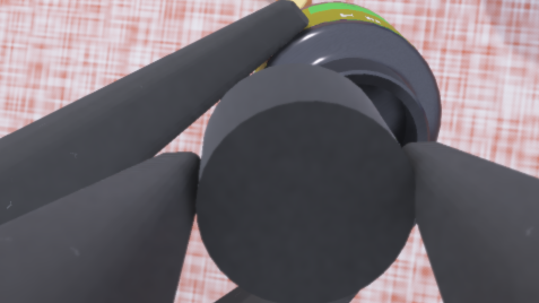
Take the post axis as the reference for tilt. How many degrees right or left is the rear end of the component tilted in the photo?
2° right.
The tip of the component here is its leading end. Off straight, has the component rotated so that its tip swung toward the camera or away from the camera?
Toward the camera
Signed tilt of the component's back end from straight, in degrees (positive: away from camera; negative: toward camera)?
+2°
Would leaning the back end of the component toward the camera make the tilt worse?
No
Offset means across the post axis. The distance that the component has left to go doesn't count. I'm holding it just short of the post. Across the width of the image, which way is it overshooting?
To the left.
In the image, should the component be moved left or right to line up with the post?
Right
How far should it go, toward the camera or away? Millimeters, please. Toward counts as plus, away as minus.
-4 mm
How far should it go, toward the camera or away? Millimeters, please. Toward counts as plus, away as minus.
-4 mm
